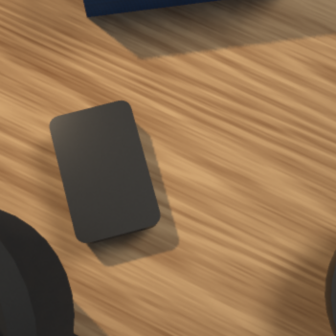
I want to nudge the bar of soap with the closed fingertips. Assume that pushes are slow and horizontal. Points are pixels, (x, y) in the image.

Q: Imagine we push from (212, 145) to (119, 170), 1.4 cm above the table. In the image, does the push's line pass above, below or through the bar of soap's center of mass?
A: Through it

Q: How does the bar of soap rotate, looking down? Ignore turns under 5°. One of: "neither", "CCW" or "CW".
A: neither
